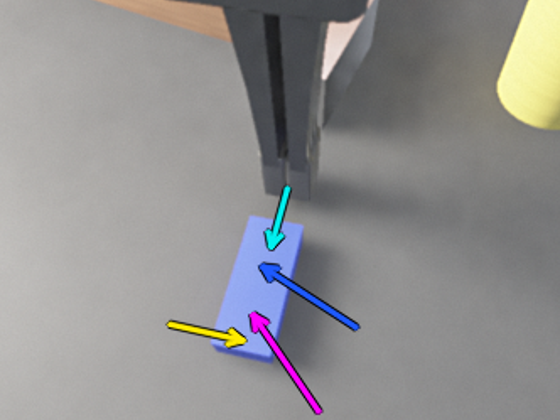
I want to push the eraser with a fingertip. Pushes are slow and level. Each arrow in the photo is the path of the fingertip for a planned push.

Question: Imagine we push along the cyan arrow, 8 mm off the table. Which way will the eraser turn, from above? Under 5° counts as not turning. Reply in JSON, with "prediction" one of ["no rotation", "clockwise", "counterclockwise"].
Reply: {"prediction": "no rotation"}
